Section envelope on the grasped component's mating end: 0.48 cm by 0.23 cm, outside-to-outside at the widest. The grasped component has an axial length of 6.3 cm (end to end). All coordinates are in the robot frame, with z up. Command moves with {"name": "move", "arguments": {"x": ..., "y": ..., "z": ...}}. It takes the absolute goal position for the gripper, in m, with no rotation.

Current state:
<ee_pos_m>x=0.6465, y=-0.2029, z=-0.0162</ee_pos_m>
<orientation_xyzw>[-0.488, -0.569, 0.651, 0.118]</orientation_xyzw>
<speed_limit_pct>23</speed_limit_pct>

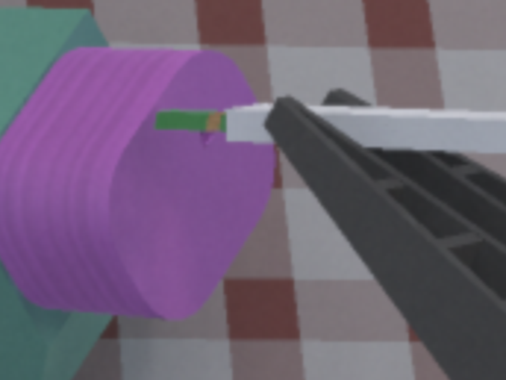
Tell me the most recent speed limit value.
23%
